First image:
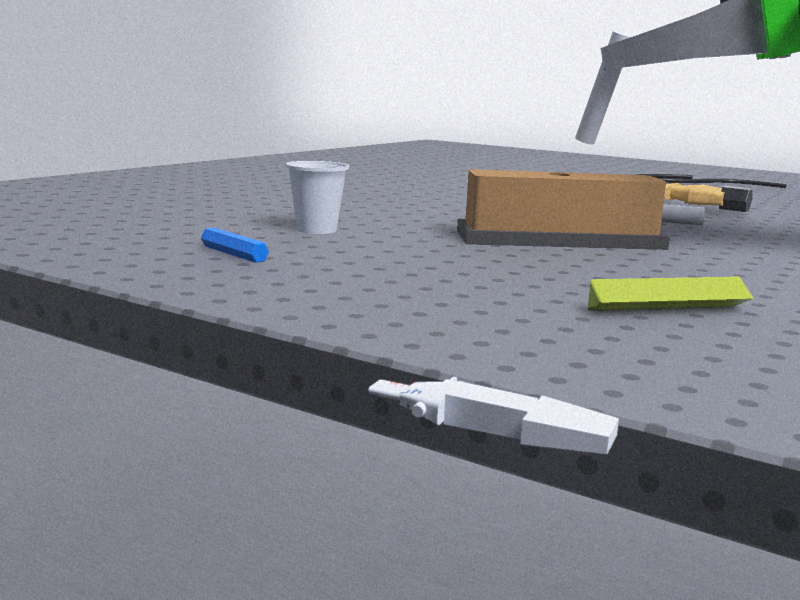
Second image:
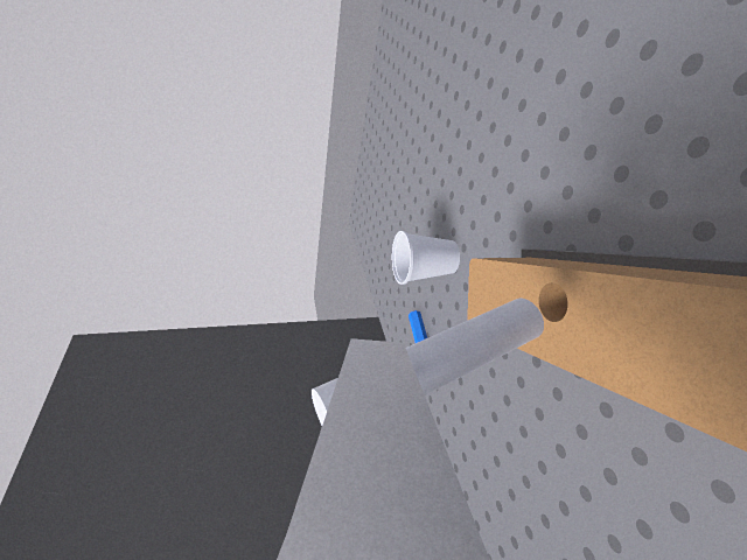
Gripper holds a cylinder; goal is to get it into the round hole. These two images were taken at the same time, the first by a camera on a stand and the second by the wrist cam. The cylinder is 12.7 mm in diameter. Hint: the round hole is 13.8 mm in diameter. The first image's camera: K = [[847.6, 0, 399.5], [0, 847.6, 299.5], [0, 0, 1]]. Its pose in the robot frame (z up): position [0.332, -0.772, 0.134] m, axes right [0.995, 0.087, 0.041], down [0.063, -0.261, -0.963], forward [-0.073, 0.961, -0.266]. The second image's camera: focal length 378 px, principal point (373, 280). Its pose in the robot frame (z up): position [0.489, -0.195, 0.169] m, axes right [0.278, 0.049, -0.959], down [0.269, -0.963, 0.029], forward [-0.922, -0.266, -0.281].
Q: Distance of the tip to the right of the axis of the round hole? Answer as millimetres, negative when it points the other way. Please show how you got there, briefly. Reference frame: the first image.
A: Tip at (584, 140), round hole at (559, 174)
Gap along the axis ≈ 21.5 mm
Pushed straight in, it lands at (581, 175)
Its miss has a component of 21.9 px right
Scale that way ≈ 1.63 px/mm
Offset = 21.9 / 1.63 = 13.4 mm
So: 13.4

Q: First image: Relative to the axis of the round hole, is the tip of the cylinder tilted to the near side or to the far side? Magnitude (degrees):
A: far side, 11 deg

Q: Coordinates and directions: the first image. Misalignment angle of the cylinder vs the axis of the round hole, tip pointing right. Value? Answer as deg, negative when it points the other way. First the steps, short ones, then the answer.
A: Tip at (584, 140)
50 mm back along its center line: (613, 60)
If it were straight, that would be at (593, 56)
The difference has a component of 20.6 px right
At about 1.72 px/mm, that's 20.6 / 1.72 = 12.0 mm
Its tail end leans asin(12.0 / 50) = 14° that way, so its tip points left
So: -14
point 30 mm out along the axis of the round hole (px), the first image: (563, 125)
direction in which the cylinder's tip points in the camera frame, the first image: [-0.23, 0.85, 0.48]
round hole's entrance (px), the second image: (552, 302)
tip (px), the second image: (525, 318)
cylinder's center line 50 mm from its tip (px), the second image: (383, 386)
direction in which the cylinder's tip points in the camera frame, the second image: [0.86, -0.29, 0.41]
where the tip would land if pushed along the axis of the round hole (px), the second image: (583, 314)

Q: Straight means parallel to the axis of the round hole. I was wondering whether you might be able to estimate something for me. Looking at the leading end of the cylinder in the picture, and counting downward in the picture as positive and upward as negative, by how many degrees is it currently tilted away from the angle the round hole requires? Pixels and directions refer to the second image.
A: -16°
